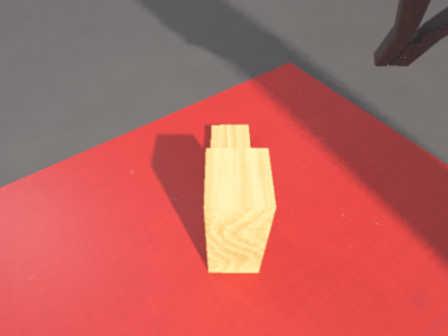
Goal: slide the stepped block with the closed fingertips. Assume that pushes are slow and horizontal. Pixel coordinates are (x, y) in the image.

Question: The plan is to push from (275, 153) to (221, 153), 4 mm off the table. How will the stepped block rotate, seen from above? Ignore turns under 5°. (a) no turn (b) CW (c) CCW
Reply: c
